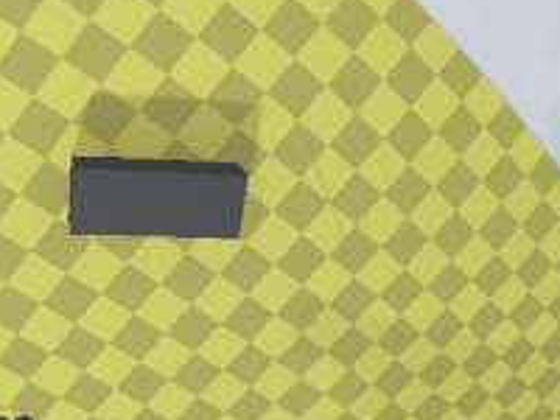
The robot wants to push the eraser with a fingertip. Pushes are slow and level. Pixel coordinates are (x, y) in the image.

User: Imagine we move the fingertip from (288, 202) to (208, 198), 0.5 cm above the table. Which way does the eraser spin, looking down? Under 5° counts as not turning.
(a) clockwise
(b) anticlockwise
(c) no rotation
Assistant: c

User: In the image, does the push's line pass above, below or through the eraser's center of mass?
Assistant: Through it
